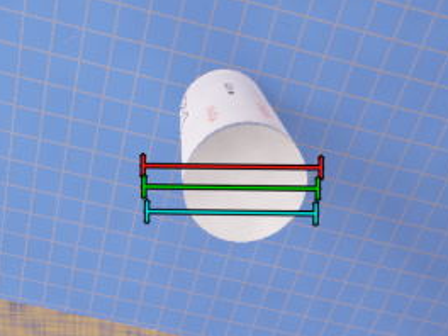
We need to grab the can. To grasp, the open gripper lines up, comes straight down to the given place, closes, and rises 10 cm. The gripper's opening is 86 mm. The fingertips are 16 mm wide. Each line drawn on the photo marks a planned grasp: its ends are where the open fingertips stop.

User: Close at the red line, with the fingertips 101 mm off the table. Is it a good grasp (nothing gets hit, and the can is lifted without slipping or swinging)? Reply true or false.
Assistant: true
